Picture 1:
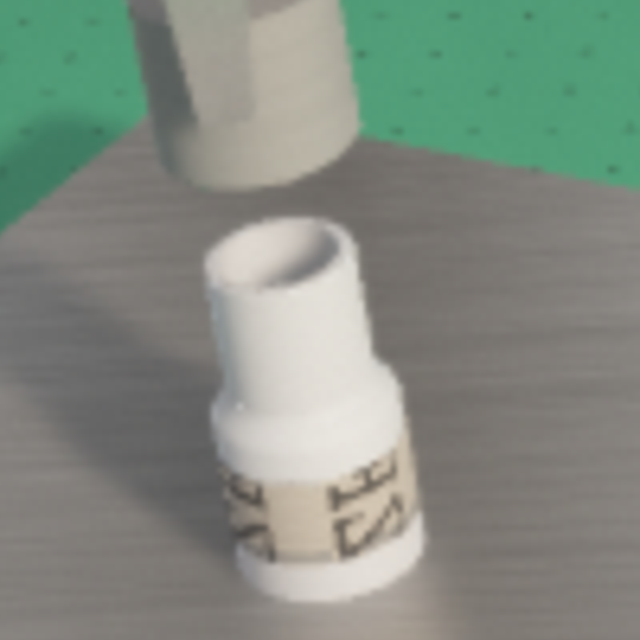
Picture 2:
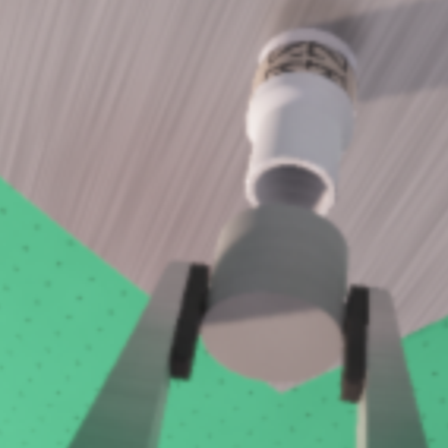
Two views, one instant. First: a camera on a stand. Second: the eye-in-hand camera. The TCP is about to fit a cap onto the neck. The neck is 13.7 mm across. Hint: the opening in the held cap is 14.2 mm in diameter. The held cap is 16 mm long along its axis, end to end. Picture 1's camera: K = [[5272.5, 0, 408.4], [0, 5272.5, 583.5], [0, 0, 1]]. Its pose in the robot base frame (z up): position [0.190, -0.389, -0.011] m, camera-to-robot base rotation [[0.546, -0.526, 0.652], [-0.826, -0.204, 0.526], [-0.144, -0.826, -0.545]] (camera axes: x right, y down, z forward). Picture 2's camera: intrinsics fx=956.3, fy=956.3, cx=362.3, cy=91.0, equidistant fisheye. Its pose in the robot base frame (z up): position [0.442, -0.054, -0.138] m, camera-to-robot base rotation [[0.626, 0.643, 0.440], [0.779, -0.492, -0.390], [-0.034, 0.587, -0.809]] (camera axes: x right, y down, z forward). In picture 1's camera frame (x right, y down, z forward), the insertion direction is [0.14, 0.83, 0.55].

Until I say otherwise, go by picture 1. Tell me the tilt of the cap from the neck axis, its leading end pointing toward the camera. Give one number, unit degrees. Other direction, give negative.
0
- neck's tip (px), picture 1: (278, 254)
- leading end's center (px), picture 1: (258, 139)
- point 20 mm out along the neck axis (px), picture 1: (242, 58)
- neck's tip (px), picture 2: (291, 192)
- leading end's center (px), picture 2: (283, 250)
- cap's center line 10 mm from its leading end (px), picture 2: (276, 304)
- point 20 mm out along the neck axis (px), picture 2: (277, 293)
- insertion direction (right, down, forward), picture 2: [0.03, -0.59, 0.81]
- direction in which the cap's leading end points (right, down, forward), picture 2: [0.04, -0.58, 0.81]
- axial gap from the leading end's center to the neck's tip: 11.8 mm
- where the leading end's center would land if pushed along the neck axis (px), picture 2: (291, 193)
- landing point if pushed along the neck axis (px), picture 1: (279, 254)
